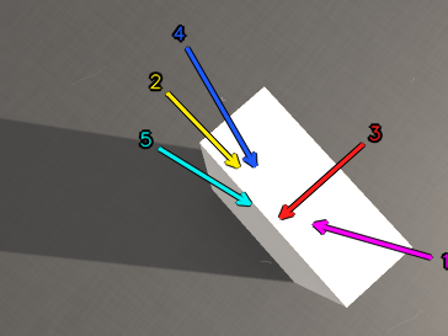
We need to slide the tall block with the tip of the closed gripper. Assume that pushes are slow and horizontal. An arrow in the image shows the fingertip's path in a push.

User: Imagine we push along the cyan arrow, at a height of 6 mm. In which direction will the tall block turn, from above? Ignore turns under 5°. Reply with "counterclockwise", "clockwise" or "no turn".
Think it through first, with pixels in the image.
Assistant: The push goes from [159, 148] to [249, 203].
In the image, it goes mostly right.
The center of mass is at [283, 209]. Projected to the push's height, it's at [272, 218].
The push's line passes through the center of mass.
Pushing right, through the center of mass, slides it with almost no turn.
Answer: no turn
